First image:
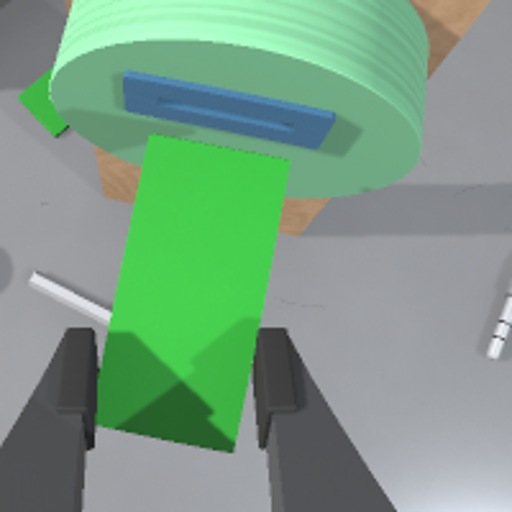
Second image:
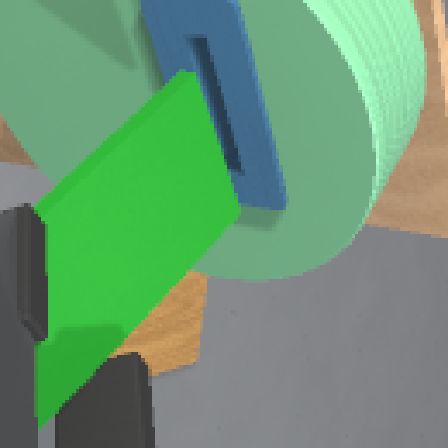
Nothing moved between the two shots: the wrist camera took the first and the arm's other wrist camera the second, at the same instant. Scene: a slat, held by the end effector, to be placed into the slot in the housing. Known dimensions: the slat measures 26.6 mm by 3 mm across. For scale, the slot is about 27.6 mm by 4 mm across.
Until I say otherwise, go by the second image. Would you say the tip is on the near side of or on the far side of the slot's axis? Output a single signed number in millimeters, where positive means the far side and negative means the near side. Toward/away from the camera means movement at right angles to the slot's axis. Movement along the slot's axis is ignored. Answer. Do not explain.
-3
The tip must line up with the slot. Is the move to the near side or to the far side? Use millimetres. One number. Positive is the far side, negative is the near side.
3
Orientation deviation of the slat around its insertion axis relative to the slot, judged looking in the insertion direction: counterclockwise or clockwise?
counterclockwise
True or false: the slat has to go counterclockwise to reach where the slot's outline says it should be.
False.
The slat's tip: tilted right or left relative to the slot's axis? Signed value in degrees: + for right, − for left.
5
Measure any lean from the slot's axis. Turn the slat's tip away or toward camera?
away
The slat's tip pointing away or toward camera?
toward
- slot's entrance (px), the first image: [225, 114]
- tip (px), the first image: [219, 147]
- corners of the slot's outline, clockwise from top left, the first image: [156, 97], [296, 125], [292, 132], [156, 105]
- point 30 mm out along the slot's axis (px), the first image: [197, 262]
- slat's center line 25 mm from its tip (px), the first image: [193, 279]
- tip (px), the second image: [213, 143]
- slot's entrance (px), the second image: [215, 108]
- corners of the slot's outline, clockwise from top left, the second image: [184, 35], [205, 36], [244, 176], [224, 173]
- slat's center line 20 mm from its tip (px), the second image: [133, 224]
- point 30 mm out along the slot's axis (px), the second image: [117, 229]
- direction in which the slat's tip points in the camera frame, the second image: [0.66, -0.58, 0.48]
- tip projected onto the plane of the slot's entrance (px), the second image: [238, 111]
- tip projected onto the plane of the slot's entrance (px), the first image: [227, 105]
